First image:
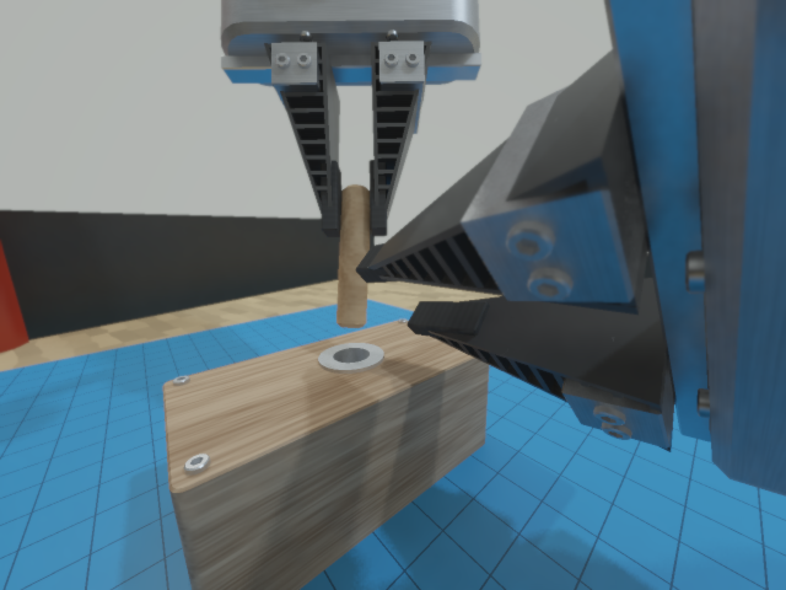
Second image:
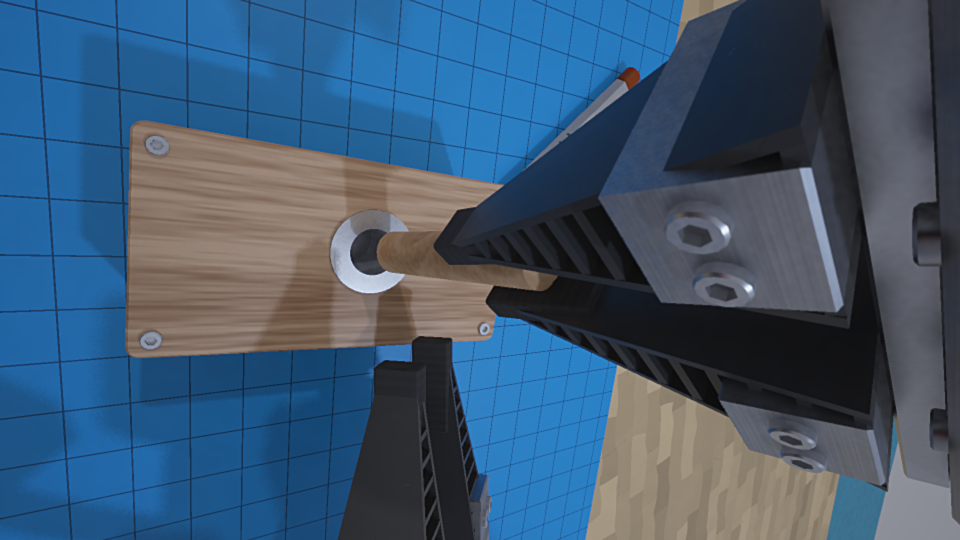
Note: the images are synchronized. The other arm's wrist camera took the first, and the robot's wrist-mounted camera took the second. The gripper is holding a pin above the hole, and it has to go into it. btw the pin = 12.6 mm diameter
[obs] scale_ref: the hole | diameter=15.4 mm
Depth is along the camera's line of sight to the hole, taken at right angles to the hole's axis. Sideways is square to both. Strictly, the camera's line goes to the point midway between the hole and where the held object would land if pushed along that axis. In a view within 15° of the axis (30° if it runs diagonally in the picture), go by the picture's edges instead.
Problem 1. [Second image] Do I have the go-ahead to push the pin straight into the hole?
Not yet. Swing the pin's rear end 13° down in the image and 7° closer to the camera, pivoting on its leading end. Move the pin 3 mm down in the image. Then push it straight in.
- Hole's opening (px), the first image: (351, 354)
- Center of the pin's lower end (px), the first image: (351, 327)
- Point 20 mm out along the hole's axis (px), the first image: (349, 309)
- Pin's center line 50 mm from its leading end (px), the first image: (356, 210)
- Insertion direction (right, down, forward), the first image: [0.02, 0.98, 0.22]
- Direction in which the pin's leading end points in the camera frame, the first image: [-0.04, 1.00, -0.03]
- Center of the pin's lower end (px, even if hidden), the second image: (392, 252)
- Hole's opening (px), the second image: (373, 252)
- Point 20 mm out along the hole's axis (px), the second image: (395, 265)
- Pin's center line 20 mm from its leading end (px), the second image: (432, 254)
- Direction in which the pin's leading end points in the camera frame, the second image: [-0.69, -0.06, 0.72]
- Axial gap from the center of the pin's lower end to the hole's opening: 11 mm
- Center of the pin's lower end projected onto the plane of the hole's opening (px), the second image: (380, 245)
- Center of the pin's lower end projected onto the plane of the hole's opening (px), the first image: (352, 352)
